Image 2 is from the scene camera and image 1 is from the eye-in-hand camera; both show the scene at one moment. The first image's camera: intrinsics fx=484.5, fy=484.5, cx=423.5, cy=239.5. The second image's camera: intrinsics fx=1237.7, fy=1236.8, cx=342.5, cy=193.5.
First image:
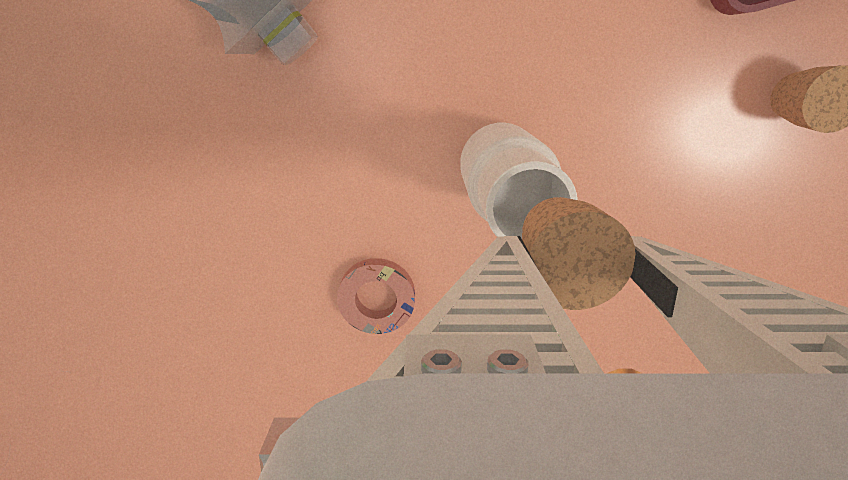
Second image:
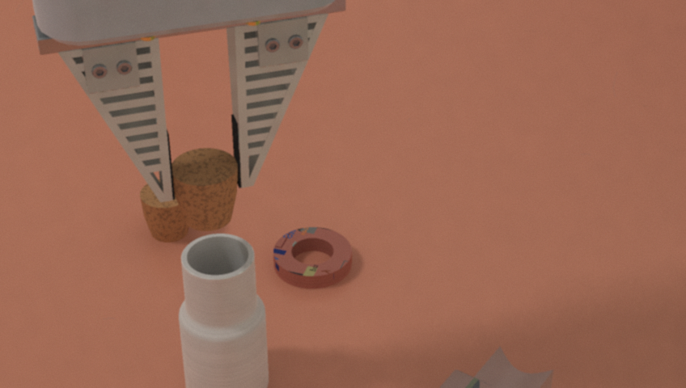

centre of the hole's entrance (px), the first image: (531,207)
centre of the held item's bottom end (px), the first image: (555,229)
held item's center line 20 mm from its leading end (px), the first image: (578,258)
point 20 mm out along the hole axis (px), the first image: (547,229)
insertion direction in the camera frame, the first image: [0.00, -0.35, 0.94]
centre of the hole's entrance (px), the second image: (217,255)
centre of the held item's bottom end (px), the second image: (208,216)
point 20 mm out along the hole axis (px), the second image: (214,212)
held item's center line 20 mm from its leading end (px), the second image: (204,172)
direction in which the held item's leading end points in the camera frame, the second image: [0.00, 0.81, 0.59]
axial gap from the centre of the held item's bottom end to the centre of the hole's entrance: 18.4 mm
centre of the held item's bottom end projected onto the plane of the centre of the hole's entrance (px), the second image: (211,255)
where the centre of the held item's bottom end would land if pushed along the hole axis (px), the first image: (539,208)
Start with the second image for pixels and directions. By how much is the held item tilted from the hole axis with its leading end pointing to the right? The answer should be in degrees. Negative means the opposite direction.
0
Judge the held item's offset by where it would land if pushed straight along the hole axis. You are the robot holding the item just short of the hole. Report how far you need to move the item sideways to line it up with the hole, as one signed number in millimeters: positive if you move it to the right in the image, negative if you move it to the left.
+2.5 mm
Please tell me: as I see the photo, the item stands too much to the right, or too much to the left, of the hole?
Too much to the left
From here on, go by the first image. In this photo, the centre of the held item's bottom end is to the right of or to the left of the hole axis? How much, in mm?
right, 2.4 mm
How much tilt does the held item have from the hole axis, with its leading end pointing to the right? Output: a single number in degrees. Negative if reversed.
0
